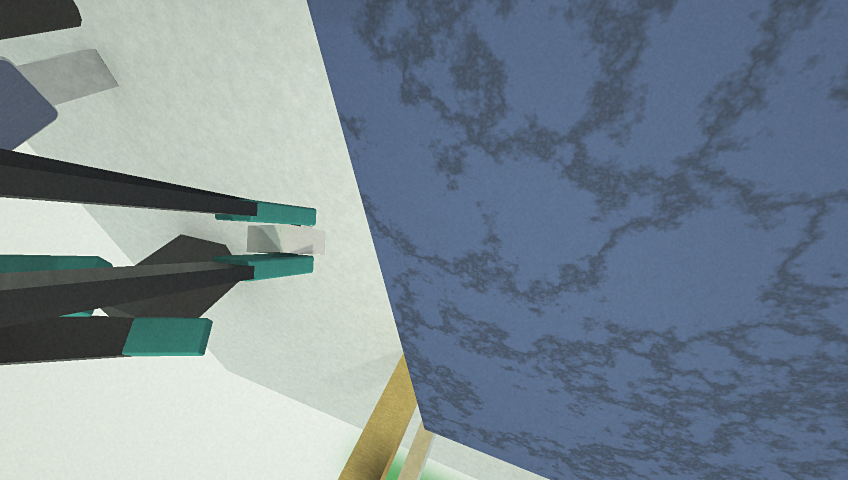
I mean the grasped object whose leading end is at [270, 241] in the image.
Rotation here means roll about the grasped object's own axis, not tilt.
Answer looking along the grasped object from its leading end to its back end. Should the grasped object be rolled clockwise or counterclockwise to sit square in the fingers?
clockwise
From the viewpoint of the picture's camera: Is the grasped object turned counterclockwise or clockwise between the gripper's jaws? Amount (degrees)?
clockwise, 5°
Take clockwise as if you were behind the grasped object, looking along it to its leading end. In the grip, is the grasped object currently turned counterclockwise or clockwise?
clockwise
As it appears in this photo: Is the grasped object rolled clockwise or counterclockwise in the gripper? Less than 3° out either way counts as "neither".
clockwise
